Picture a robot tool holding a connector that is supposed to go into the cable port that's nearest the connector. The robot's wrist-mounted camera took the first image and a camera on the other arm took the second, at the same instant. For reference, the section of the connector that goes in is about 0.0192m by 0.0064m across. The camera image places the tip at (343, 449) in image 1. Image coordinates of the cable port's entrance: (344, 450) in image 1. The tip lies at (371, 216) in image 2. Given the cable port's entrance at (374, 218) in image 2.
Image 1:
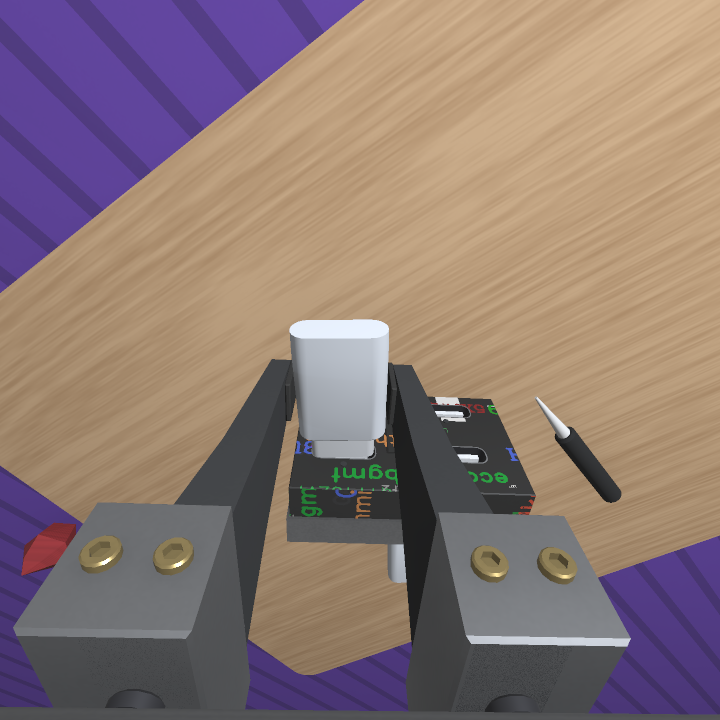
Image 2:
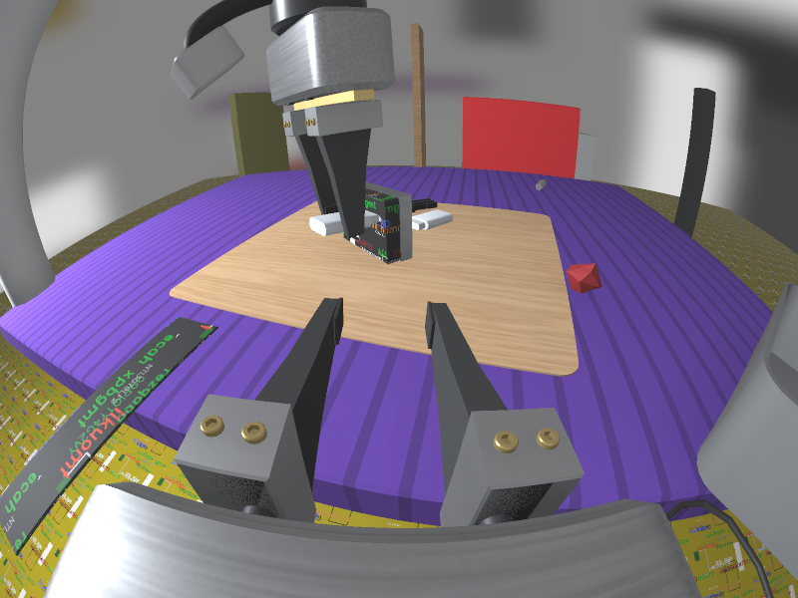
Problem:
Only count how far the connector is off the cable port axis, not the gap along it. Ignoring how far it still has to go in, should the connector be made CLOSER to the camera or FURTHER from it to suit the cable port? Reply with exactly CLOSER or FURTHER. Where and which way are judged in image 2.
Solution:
FURTHER

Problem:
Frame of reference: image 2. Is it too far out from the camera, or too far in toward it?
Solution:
Too far in toward the camera, 1.0 mm.

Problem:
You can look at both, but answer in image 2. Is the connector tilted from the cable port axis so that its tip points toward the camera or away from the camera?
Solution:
away

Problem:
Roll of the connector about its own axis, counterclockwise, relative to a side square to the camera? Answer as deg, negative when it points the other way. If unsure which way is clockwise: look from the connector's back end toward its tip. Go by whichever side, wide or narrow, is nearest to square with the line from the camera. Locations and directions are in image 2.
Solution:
-18

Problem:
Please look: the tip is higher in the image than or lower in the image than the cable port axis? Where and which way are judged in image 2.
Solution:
higher

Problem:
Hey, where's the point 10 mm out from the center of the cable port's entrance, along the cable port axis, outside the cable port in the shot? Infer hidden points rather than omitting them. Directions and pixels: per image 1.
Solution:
(345, 425)

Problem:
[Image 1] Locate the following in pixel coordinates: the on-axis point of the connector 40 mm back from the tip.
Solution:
(339, 343)

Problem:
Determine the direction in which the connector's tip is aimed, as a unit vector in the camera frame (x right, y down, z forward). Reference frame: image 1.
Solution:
[0.00, 0.82, 0.58]

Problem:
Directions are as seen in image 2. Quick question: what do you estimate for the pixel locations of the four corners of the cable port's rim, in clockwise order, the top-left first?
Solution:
(366, 211), (381, 216), (381, 226), (367, 219)

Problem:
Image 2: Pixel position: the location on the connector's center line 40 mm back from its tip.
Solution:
(323, 225)

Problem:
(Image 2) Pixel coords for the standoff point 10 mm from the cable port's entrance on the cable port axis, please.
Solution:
(362, 221)

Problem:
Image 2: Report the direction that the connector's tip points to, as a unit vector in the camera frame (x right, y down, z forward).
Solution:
[0.78, -0.27, 0.56]

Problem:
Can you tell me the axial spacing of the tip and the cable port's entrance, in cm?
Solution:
0.21 cm

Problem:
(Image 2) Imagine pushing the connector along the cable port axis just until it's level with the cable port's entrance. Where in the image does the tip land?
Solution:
(374, 215)

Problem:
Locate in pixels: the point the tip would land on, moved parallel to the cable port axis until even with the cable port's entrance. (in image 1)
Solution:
(342, 454)
